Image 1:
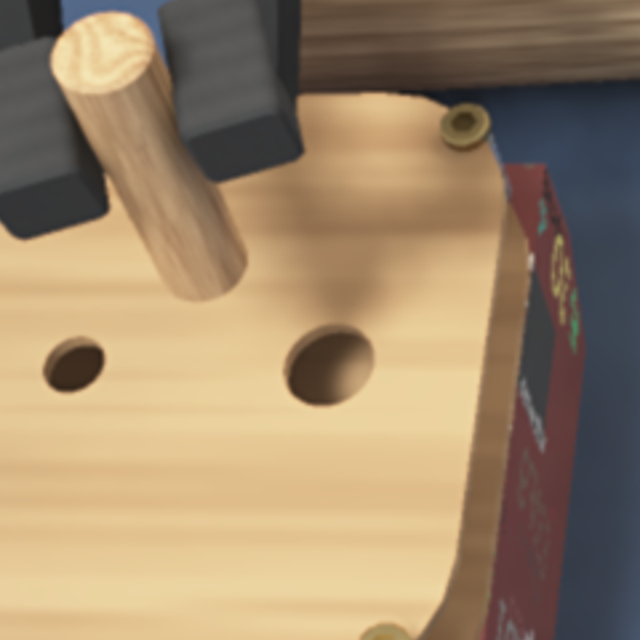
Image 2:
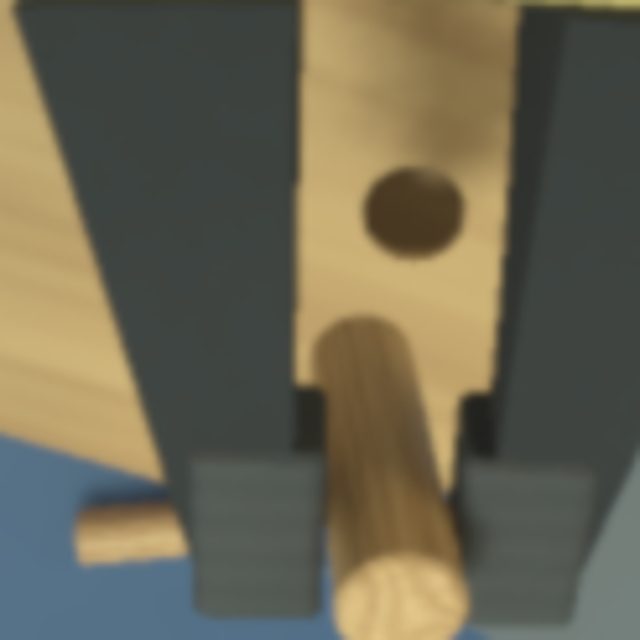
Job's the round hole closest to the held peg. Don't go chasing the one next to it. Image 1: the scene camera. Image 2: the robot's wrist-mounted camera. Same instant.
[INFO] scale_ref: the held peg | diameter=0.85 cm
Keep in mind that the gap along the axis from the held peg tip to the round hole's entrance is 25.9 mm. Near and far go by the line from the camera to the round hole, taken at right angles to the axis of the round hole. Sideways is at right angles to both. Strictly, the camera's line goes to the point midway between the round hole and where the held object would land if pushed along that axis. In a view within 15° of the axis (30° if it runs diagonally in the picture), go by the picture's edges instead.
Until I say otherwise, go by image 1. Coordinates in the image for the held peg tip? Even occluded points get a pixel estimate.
[205, 267]
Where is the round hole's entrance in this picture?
[328, 364]
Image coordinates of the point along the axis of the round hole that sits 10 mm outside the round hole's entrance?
[301, 318]
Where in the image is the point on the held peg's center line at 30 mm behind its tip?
[112, 73]
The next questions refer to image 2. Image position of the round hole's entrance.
[413, 214]
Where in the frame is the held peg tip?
[361, 358]
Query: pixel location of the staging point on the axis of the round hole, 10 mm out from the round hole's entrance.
[418, 257]
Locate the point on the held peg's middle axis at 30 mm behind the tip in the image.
[397, 581]
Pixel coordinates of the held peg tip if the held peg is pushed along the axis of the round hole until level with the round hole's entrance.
[359, 230]
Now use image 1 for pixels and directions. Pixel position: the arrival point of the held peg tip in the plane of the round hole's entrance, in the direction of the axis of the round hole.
[285, 393]
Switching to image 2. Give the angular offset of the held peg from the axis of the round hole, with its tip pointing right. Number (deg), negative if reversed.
-4
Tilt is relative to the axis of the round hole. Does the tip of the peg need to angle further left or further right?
Further right
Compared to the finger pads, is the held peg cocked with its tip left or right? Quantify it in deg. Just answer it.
Left, 4°
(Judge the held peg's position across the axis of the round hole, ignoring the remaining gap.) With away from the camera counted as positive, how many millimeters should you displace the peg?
-1 mm
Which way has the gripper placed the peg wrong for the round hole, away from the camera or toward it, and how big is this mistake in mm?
Away from the camera, 1 mm.
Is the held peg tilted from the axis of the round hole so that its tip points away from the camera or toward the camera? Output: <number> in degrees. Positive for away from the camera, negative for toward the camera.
0
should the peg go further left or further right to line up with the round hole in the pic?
further right
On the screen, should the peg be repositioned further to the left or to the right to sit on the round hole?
It should be repositioned further to the right.
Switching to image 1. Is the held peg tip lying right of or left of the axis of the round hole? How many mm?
Left, 5 mm
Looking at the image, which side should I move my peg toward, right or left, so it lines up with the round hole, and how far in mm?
Right, 5 mm
